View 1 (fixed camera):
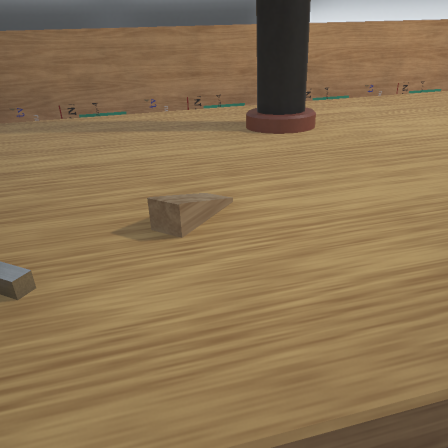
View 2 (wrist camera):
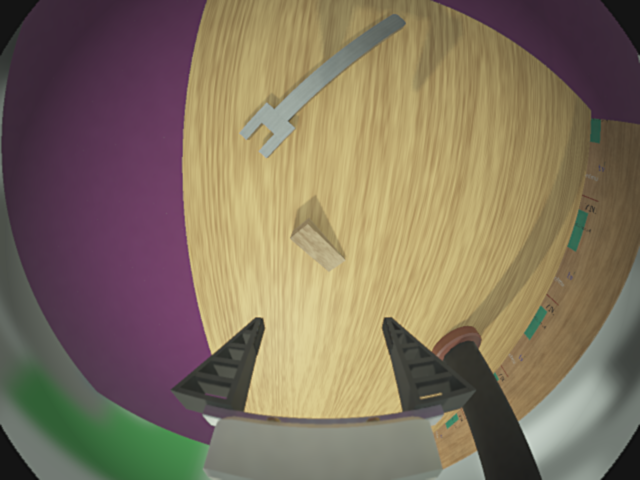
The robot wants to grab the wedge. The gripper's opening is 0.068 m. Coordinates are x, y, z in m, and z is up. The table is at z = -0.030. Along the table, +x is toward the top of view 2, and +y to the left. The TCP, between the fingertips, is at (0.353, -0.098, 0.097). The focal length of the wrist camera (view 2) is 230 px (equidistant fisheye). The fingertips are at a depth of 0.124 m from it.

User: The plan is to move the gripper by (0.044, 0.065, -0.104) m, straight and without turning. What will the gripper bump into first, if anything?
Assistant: Nothing

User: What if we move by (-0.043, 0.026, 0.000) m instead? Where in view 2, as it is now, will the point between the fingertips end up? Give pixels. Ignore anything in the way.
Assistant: (285, 366)

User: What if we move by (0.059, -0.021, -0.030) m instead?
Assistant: (360, 207)

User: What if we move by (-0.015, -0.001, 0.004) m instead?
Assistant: (325, 347)

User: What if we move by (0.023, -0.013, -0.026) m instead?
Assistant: (345, 267)

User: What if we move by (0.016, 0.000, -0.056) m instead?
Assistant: (323, 255)

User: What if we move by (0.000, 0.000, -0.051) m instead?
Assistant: (323, 277)

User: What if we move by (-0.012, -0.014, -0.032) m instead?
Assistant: (343, 305)

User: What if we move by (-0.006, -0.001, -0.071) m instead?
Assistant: (323, 271)
